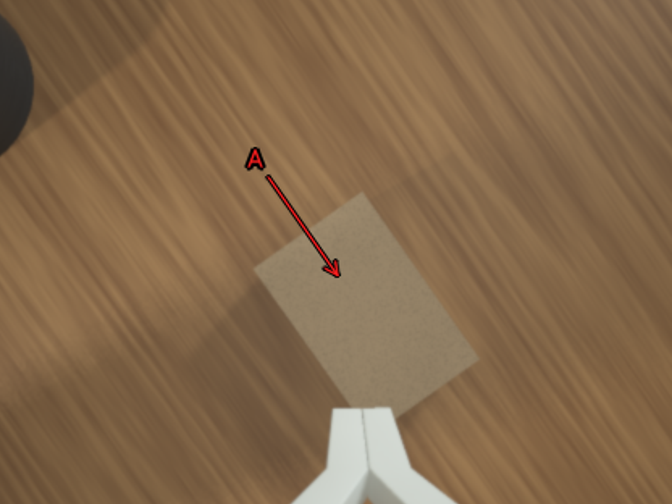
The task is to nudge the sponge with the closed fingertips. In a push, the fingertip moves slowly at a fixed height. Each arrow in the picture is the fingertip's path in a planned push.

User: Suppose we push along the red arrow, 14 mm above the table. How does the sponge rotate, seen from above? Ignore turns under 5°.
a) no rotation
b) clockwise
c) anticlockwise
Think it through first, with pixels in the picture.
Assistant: The push goes from [268, 176] to [337, 275].
In the picture, it goes mostly down.
The center of mass is at [364, 314].
The push's line passes through the center of mass.
Pushing down, through the center of mass, slides it with almost no turn.
Answer: a
